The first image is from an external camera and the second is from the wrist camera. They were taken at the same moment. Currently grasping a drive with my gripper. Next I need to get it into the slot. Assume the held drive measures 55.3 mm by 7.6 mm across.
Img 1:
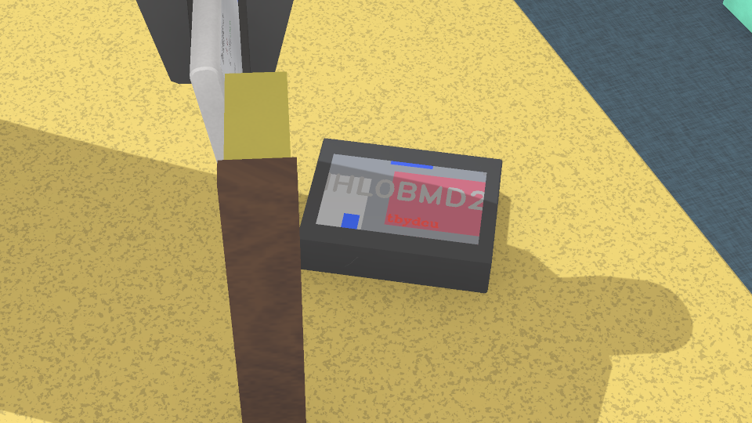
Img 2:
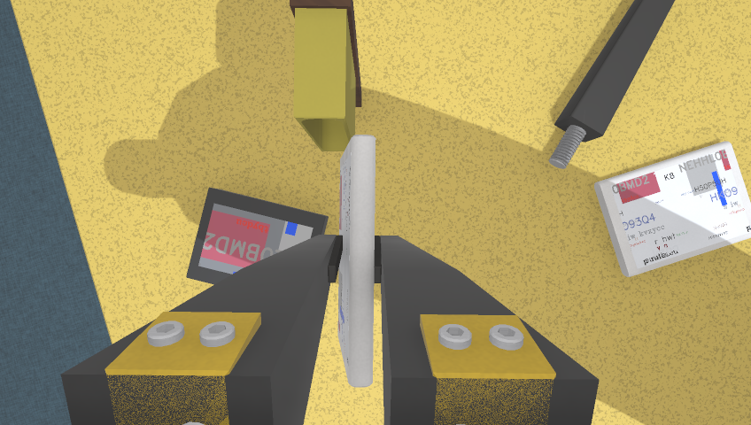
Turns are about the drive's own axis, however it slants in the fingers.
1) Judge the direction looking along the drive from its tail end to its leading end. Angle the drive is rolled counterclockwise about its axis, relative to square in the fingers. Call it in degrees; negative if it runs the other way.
-9
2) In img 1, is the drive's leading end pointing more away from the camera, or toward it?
Toward
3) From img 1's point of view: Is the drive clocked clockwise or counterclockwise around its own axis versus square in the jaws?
Counterclockwise
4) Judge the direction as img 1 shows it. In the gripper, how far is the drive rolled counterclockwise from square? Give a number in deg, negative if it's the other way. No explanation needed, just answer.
9
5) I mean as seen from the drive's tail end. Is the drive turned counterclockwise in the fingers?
No
